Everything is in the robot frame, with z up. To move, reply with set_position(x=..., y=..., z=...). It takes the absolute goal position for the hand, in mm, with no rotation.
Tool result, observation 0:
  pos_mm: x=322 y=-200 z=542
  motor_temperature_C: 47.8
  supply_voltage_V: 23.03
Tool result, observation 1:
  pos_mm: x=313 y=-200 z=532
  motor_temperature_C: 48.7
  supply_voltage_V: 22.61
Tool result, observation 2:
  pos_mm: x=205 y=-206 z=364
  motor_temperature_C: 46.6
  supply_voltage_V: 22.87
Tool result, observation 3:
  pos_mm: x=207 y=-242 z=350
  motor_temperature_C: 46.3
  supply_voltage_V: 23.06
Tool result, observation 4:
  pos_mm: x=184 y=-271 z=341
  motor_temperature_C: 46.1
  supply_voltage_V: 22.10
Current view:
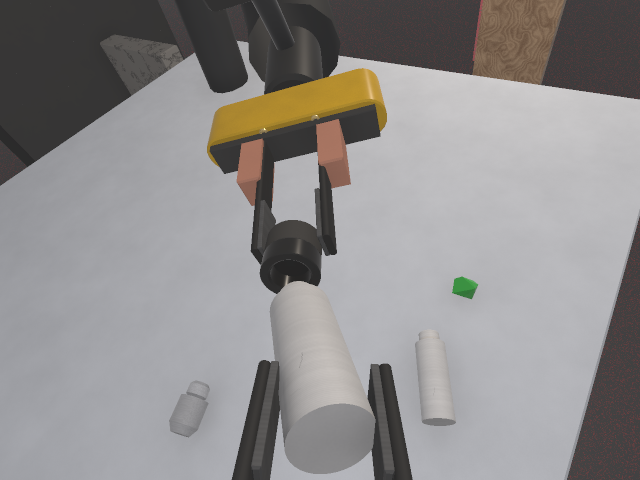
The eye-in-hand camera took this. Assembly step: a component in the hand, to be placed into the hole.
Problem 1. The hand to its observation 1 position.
set_position(x=313, y=-200, z=532)
